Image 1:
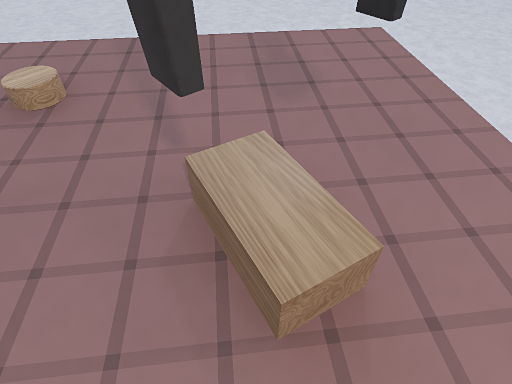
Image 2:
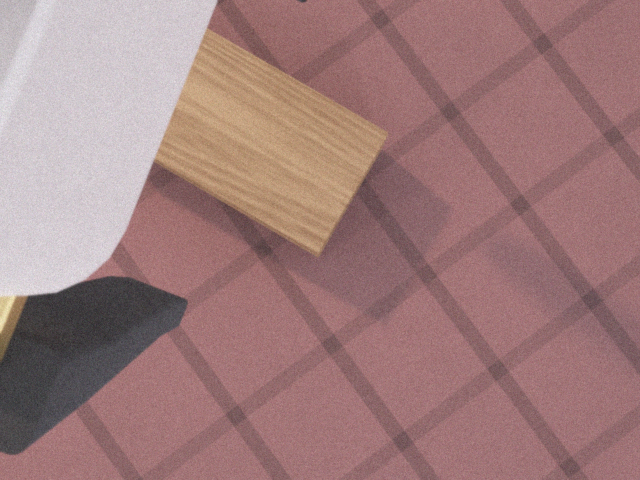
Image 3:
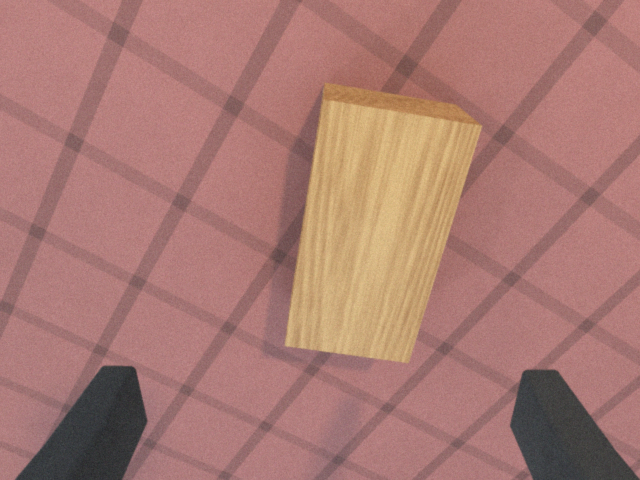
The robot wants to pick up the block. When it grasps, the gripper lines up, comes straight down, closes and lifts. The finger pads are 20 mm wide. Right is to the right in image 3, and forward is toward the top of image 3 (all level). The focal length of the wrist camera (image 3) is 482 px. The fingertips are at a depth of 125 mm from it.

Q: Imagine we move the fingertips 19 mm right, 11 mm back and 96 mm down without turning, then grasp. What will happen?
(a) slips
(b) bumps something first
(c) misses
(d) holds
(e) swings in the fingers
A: d
